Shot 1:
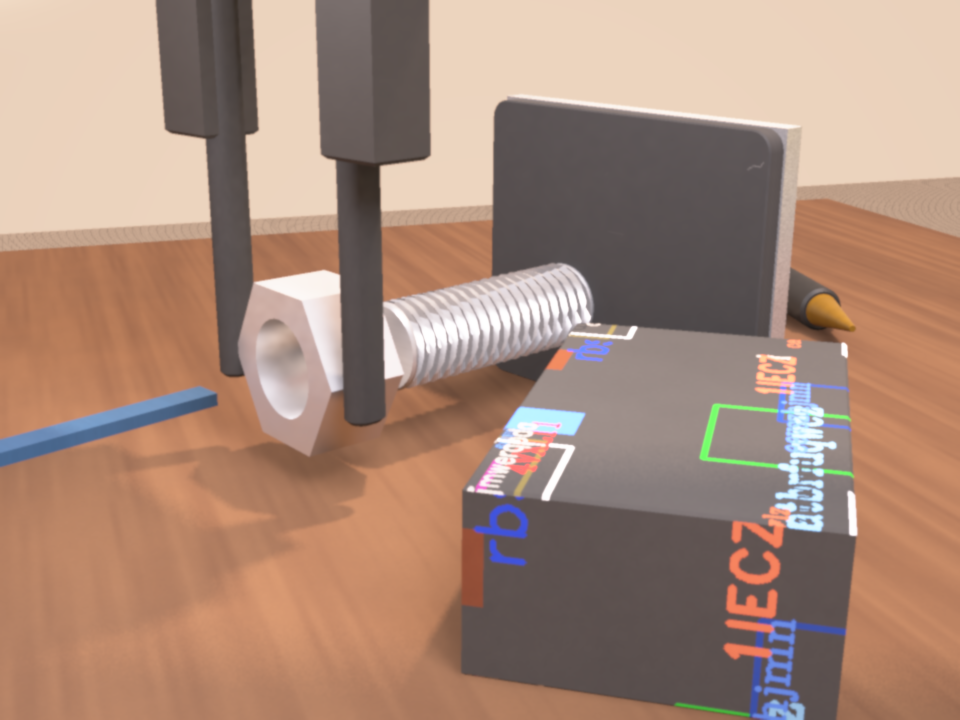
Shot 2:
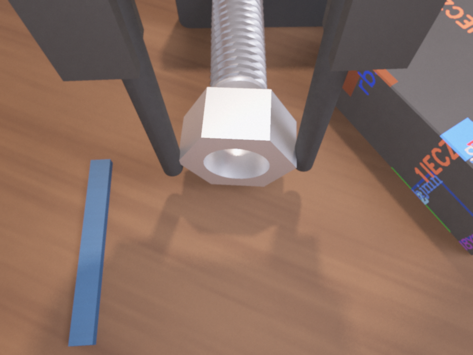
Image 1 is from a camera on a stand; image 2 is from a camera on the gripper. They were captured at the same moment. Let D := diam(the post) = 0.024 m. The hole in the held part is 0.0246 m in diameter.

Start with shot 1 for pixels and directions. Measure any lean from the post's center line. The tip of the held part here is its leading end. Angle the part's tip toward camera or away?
away
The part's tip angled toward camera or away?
toward
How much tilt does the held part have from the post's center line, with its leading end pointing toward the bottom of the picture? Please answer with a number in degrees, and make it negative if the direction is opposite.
1
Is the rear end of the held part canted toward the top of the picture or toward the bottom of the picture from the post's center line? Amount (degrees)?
up, 1°
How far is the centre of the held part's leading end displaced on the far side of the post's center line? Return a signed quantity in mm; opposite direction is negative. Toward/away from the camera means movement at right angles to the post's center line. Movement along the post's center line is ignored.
-0.5
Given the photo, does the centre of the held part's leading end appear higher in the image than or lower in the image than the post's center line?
higher
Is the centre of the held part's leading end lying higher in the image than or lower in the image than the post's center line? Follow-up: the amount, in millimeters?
higher, 0.8 mm
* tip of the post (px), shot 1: x=385, y=347
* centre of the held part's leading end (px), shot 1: x=352, y=353
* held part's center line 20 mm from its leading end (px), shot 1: x=282, y=368
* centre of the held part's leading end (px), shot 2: x=239, y=118
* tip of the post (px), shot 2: x=239, y=97
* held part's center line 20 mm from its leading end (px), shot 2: x=236, y=164
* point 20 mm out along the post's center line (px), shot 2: x=239, y=140
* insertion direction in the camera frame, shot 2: [-0.01, -0.91, 0.42]
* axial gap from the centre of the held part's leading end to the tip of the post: 10.7 mm
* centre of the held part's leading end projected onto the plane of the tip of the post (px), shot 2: x=239, y=96
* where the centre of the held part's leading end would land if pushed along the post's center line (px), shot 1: x=385, y=344
